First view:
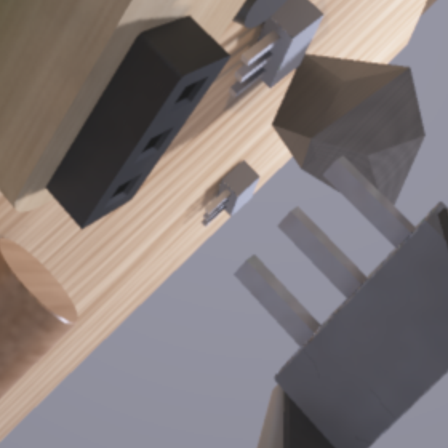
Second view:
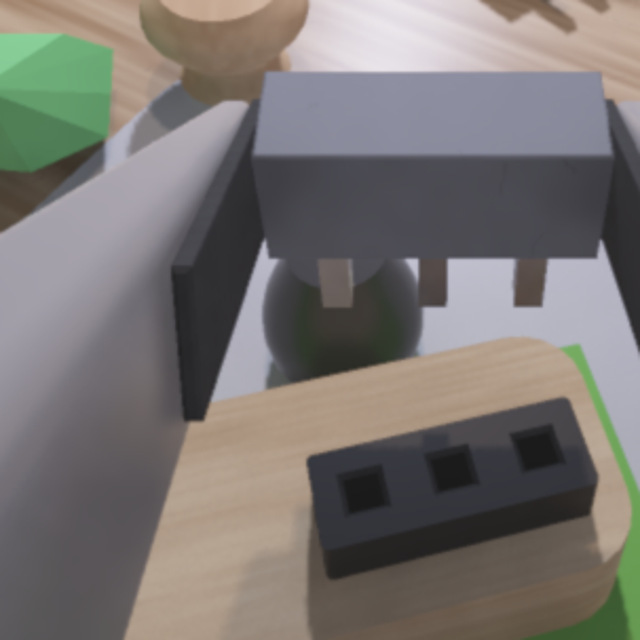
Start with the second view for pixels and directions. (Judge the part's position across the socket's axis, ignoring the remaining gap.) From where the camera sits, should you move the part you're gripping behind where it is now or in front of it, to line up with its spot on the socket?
In front
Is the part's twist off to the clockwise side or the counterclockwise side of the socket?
clockwise
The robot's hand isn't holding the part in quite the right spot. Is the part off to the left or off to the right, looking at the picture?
It's off to the left.
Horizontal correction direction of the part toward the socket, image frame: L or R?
R
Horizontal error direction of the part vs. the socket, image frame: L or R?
L
